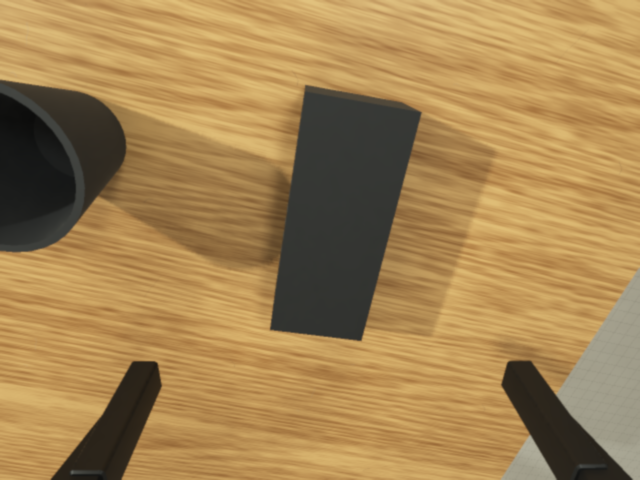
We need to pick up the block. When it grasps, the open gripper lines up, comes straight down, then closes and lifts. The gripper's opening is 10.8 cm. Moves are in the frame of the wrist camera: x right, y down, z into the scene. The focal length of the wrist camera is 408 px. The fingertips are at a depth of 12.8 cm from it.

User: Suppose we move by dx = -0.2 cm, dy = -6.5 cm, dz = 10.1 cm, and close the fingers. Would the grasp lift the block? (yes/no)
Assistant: yes

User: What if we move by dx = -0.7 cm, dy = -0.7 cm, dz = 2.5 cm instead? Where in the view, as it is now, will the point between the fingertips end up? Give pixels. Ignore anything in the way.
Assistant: (312, 334)

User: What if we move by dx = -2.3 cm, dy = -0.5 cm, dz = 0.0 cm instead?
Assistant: (262, 356)

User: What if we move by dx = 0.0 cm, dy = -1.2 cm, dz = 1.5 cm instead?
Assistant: (333, 325)
